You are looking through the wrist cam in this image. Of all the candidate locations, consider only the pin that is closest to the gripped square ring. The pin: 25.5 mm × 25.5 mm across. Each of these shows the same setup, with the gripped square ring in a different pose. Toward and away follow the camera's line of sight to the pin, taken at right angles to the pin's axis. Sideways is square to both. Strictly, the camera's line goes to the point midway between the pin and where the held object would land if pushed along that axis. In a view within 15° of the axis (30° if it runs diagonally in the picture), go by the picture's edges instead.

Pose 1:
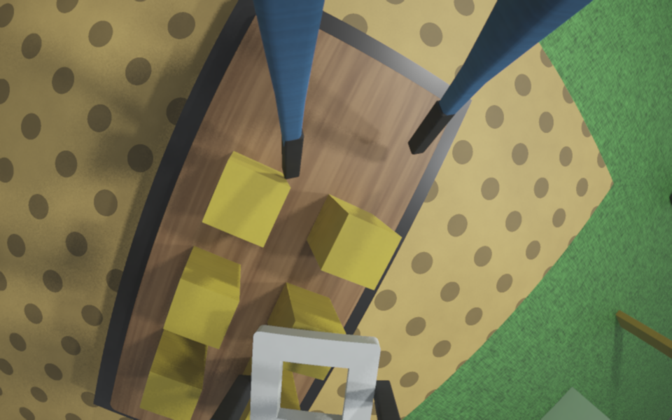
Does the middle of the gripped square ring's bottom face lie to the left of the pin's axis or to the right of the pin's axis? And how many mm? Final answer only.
2.3 mm left
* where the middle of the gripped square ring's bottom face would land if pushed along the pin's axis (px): x=306, y=359
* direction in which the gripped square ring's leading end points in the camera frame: [0.01, 0.00, 1.00]

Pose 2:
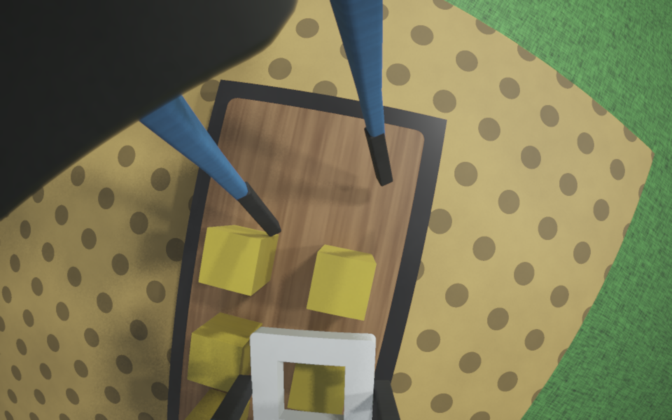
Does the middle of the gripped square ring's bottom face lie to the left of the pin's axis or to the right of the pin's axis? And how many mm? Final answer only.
2.2 mm left
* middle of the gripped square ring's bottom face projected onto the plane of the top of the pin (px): x=318, y=368
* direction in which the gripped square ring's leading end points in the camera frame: [0.12, 0.03, 0.99]

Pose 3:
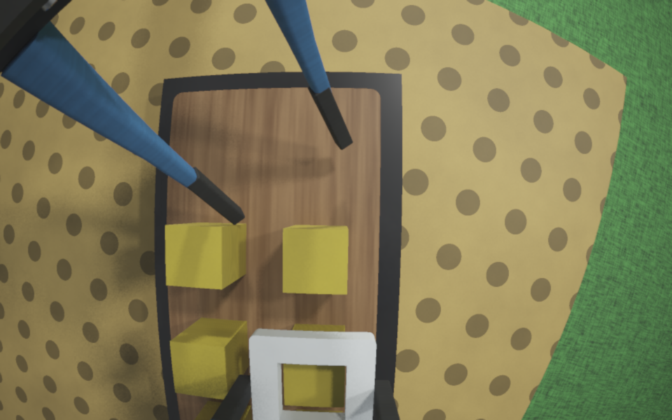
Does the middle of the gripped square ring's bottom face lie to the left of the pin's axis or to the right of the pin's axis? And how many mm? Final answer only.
0.0 mm
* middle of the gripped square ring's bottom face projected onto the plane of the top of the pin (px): x=314, y=380
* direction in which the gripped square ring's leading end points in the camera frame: [0.01, 0.00, 1.00]

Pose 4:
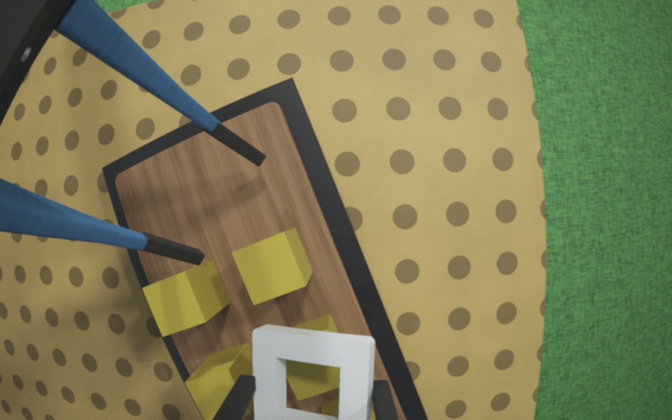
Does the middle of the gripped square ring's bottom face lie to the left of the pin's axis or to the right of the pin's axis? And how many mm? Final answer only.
2.4 mm right
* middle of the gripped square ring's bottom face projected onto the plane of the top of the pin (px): x=318, y=366
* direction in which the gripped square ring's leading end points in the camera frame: [0.30, 0.07, 0.95]

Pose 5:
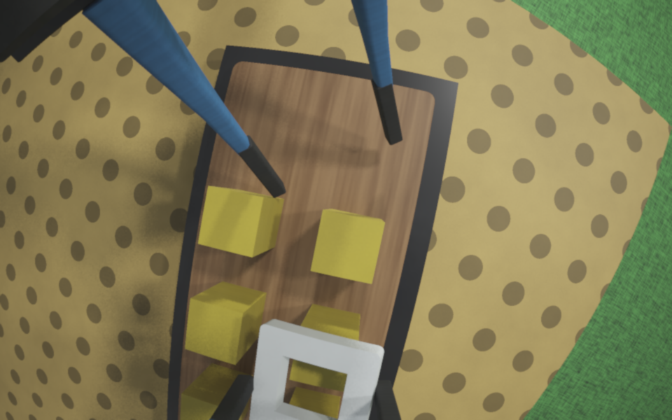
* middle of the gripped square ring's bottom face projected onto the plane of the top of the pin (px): x=319, y=373
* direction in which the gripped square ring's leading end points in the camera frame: [0.26, 0.02, 0.97]

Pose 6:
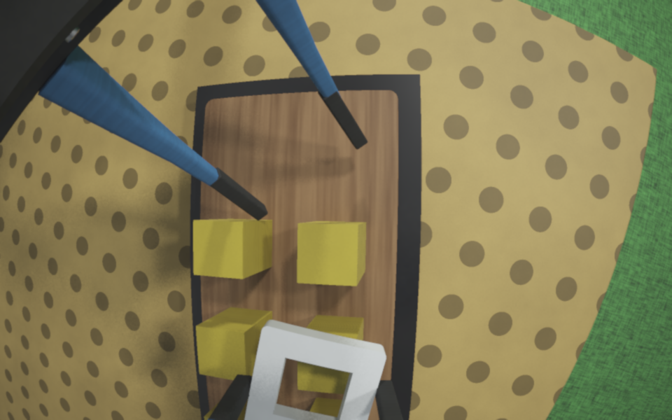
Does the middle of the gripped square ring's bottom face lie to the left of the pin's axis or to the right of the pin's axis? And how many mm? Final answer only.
1.2 mm left
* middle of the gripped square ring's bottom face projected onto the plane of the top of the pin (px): x=320, y=370
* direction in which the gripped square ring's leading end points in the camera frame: [0.01, 0.00, 1.00]
